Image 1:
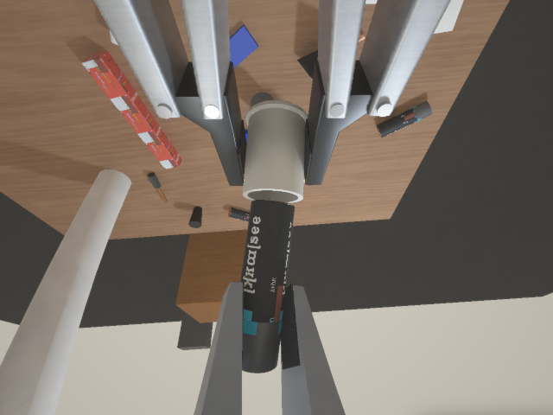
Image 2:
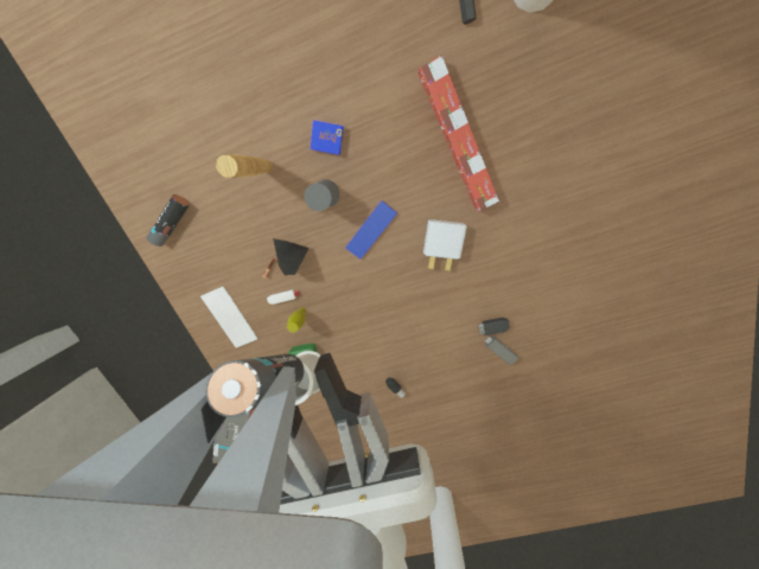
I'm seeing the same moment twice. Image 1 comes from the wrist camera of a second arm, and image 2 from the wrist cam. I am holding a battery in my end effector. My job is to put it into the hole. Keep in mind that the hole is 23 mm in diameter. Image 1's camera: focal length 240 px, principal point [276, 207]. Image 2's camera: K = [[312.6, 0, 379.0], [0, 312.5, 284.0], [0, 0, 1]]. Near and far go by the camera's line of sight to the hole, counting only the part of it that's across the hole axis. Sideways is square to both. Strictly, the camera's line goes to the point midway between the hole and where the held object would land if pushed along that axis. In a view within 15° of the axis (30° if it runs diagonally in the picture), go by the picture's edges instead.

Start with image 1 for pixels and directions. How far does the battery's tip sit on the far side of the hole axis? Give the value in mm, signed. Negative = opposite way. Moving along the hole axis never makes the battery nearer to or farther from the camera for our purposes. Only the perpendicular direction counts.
+7.0
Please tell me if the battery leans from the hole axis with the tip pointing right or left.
Right
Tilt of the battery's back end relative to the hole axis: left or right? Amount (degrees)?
Left, 4 degrees
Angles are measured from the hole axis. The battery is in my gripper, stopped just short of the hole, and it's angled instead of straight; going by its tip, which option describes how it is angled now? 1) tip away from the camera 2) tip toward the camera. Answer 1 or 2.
2
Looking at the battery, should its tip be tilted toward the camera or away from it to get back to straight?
away
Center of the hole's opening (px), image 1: [272, 197]
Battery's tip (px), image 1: [273, 203]
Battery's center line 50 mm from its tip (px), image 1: [259, 313]
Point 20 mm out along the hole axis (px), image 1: [270, 241]
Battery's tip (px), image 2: [287, 371]
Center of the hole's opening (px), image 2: [290, 382]
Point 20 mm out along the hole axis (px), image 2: [278, 389]
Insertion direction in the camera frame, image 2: [0.06, 0.12, 0.99]
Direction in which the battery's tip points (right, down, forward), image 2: [0.01, 0.18, 0.98]
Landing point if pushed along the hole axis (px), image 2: [288, 371]
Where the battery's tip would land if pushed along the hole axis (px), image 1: [273, 200]
